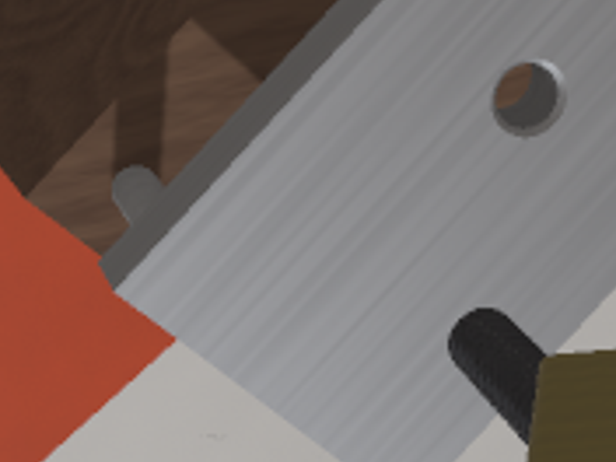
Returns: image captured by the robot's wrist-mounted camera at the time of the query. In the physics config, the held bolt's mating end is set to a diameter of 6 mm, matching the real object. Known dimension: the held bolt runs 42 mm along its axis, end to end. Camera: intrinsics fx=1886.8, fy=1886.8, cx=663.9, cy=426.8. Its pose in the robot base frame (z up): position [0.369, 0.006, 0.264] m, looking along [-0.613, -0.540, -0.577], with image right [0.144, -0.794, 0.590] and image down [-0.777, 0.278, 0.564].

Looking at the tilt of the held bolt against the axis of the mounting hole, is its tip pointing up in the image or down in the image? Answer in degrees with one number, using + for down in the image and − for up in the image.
0.6
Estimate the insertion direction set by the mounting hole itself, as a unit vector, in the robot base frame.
[-0.21, -0.19, -0.96]
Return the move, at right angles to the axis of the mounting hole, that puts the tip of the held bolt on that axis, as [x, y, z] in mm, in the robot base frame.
[8.1, -18.3, 1.9]
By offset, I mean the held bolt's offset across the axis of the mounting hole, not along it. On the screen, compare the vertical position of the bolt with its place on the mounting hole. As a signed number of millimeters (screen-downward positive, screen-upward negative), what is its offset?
+7 mm
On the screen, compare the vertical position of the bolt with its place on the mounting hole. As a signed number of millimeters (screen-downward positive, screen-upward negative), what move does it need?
-7 mm
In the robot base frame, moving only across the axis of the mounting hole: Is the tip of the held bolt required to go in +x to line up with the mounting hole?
Yes
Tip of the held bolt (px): (480, 339)
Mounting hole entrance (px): (529, 98)
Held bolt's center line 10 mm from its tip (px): (527, 389)
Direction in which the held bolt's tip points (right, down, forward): [-0.44, -0.42, 0.79]
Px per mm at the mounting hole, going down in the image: 9.8
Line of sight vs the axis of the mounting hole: 28.6°
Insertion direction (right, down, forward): [-0.44, -0.43, 0.79]
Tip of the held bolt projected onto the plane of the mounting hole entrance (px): (351, 198)
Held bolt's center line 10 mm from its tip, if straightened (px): (527, 390)
